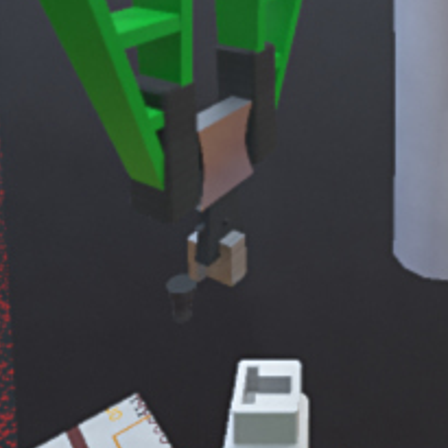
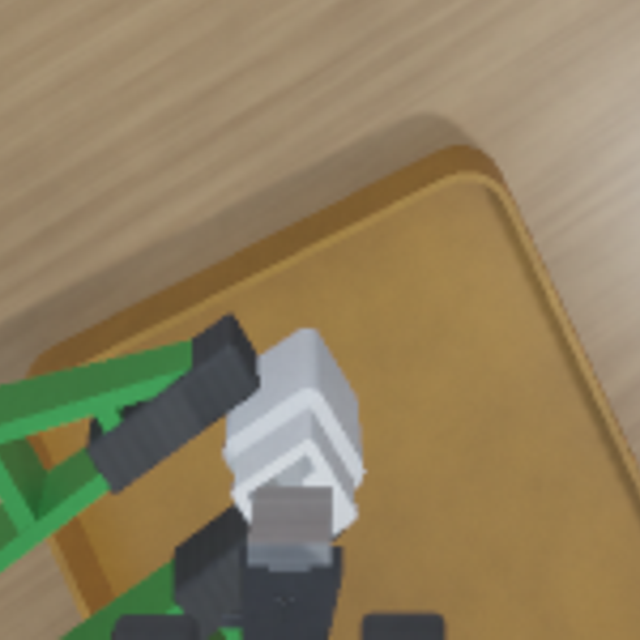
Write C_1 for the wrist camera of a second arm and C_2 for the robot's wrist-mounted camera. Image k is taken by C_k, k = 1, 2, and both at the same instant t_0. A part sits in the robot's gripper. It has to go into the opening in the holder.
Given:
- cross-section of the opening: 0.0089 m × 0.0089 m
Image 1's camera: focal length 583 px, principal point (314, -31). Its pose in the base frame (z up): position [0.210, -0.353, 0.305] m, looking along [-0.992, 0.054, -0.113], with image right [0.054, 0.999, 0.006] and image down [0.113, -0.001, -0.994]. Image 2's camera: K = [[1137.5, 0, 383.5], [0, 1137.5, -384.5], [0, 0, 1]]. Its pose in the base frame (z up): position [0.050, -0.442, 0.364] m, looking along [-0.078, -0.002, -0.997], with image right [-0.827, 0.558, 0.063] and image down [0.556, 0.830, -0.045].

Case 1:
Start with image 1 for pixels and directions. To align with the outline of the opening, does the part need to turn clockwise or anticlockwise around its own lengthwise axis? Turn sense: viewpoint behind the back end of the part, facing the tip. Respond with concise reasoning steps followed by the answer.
Across its tip, its midline runs from (205, 265) to (238, 280)
Matched to the opening, that would run from (200, 273) to (242, 273)
So it's rolled about 31° clockwise
=> anticlockwise
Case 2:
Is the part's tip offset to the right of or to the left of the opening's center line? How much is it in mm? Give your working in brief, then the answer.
Tip at (221, 273), opening at (267, 384)
Gap along the axis ≈ 18.5 mm
Pushed straight in, it lands at (222, 363)
Its miss has a component of 44.7 px to the left
Scale that way ≈ 5.31 px/mm
Offset = 44.7 / 5.31 = 8.4 mm
=> left, 8.4 mm
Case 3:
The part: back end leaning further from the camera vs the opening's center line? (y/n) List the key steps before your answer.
If it were straight, the part would be seen about 58° from end-on
It's seen about 53° from end-on
Its back end leans 58 - 53 = 5° nearer to the camera, so its tip points further from the camera
=> no
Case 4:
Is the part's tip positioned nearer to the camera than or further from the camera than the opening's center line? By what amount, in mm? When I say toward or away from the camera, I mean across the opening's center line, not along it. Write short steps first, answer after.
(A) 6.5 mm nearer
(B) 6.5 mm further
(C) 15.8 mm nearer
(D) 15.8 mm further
Image 1: tip at (221, 273), opening at (267, 384)
Image 2: tip at (294, 523), opening at (294, 504)
Let g be the gap along the axis, d the offset away from image 1's camera, and s the offset to the right in image 1
s ≈ -8.4 mm
In image 1 it looks 18.0 mm out along the axis: 0.76 g + 0.65 d + 0.03 s = 18.0
In image 2 it looks 1.6 mm out along the axis: 0.56 g - 0.5 d + 0.65 s = 1.6
Solving: g = 18.4 mm, d = 6.5 mm
=> B
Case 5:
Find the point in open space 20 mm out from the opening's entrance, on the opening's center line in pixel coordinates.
(266, 282)
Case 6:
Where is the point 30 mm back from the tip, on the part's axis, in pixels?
(216, 126)
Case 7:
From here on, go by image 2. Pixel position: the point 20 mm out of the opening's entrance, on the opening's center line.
(295, 636)
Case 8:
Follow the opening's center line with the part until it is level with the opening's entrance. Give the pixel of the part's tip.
(293, 417)
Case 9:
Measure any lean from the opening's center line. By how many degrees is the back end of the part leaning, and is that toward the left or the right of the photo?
4°, toward the left.
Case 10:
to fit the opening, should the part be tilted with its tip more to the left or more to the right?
left
